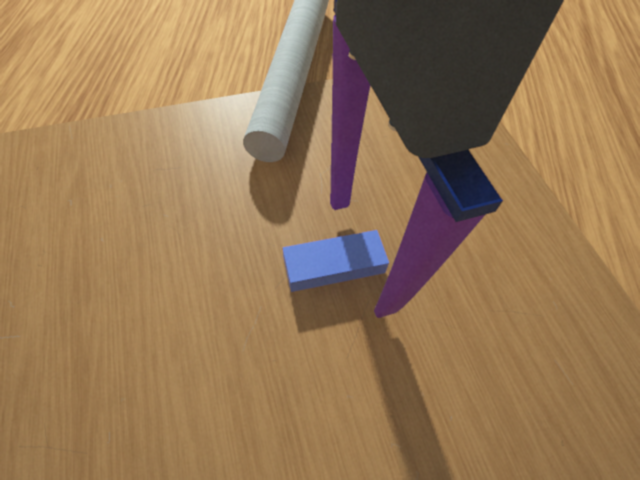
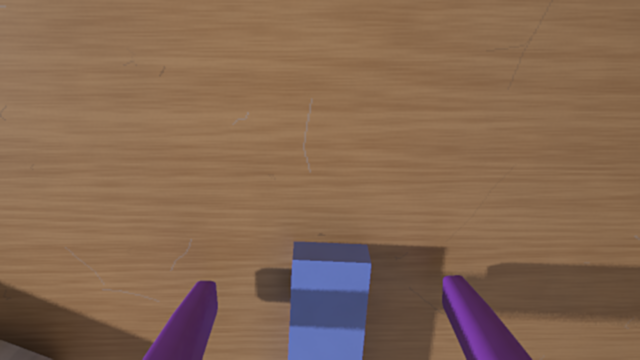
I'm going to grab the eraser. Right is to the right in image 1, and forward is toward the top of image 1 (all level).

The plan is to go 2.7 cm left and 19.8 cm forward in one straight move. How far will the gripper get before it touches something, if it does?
About 2.2 cm
